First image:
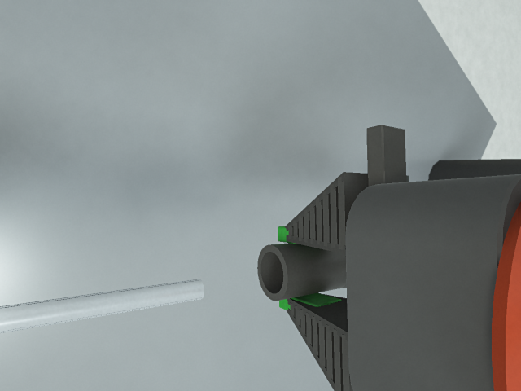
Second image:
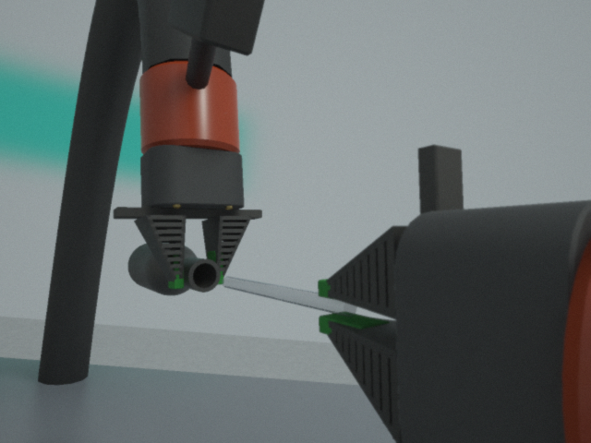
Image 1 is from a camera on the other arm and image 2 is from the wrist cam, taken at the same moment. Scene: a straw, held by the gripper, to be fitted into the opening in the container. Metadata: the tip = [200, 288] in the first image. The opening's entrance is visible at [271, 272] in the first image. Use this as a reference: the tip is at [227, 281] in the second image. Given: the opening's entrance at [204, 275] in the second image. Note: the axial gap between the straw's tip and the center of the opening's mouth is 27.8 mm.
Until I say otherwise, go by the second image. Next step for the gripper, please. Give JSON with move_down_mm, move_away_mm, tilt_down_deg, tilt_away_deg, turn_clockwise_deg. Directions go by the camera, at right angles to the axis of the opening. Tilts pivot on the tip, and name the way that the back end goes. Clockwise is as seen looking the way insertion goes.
{"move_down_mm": -1.0, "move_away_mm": -2.8, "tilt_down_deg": 0, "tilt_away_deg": 0, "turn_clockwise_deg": 0}

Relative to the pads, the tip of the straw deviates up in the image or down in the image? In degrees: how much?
0.0 degrees
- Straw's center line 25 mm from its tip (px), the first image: [121, 301]
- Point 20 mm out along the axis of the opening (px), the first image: [223, 279]
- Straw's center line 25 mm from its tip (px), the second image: [247, 286]
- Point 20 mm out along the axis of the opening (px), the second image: [217, 278]
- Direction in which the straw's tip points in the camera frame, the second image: [-0.57, 0.04, 0.82]
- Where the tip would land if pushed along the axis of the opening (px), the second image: [208, 278]
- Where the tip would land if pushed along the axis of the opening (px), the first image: [269, 278]
